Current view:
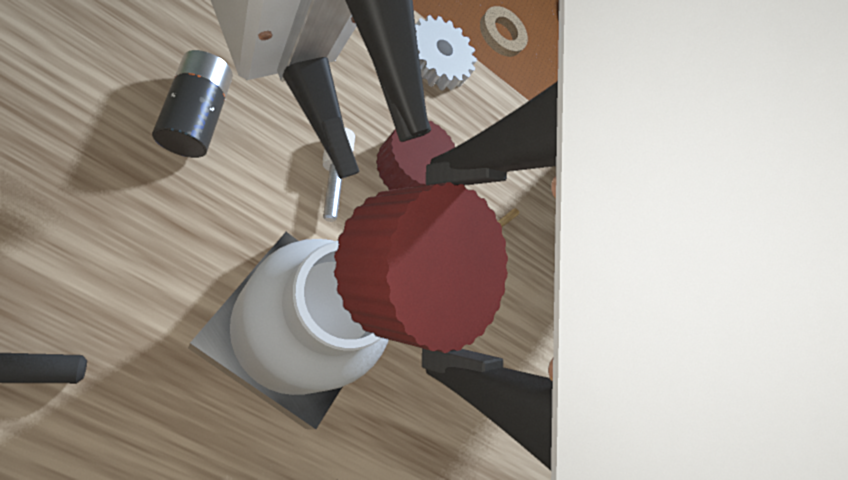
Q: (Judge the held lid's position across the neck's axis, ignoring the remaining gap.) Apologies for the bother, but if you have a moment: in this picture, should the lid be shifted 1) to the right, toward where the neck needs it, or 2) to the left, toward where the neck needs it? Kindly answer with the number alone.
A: 2

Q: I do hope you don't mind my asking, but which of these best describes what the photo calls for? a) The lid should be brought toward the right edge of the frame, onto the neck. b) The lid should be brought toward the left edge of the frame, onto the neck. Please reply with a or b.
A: b

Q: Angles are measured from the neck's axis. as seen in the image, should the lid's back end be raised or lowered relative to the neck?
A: it should be raised.

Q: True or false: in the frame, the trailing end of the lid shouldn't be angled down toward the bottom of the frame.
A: True

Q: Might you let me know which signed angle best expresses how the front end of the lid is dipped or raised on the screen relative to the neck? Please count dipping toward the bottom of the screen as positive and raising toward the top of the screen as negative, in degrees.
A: -15°

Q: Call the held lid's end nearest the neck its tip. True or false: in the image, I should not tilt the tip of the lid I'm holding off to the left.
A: True

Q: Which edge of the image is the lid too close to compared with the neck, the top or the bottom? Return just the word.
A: top
